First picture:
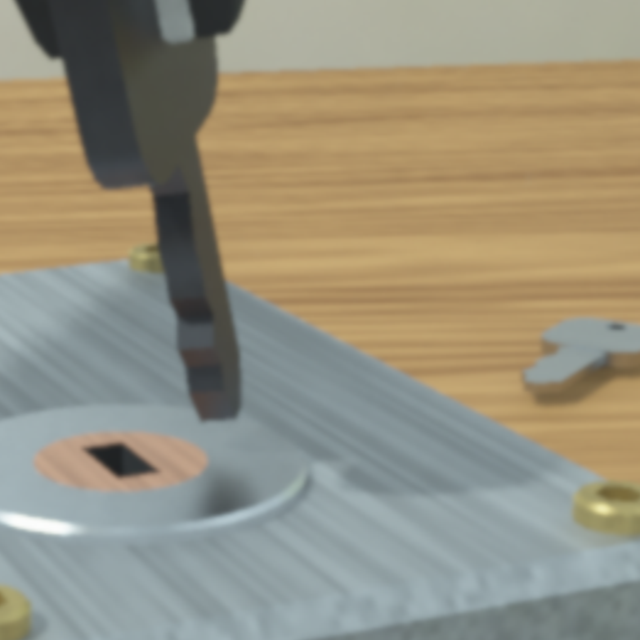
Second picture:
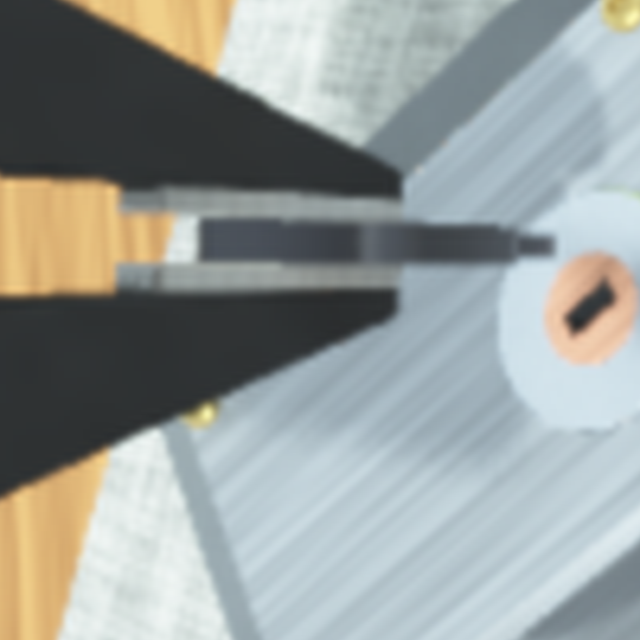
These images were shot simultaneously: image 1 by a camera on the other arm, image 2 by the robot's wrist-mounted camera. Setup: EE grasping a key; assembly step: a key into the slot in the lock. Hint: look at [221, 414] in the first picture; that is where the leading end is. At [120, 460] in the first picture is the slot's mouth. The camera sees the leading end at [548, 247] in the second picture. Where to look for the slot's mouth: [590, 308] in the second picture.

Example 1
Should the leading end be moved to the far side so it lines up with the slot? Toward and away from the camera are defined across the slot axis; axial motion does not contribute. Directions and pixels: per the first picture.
no

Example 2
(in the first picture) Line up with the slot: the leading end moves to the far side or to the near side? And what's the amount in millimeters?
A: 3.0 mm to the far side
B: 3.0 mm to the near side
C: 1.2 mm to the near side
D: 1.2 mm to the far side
B

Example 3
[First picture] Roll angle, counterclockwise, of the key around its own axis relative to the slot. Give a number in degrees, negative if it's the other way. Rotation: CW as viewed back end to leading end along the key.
-39

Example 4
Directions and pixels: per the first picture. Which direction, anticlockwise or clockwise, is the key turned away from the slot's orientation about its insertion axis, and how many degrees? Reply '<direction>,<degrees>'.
clockwise,39

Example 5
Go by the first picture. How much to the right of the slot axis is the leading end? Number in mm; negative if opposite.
7.2

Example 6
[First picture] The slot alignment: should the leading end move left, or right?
left

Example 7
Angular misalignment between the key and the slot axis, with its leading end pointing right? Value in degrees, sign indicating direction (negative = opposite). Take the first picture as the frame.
11

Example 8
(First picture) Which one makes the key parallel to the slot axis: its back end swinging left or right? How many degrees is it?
right, 11°

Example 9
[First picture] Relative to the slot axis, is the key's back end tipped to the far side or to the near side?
near side

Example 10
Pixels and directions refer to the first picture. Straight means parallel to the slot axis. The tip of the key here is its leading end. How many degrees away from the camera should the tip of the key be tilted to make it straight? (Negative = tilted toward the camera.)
-8°
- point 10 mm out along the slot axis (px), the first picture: [119, 324]
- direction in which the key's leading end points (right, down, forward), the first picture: [0.24, 0.88, 0.42]
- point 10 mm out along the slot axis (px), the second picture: [527, 295]
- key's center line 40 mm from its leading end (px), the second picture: [297, 241]
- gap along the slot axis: 2.4 mm
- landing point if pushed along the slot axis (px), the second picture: [562, 250]
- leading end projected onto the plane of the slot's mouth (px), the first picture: [220, 446]
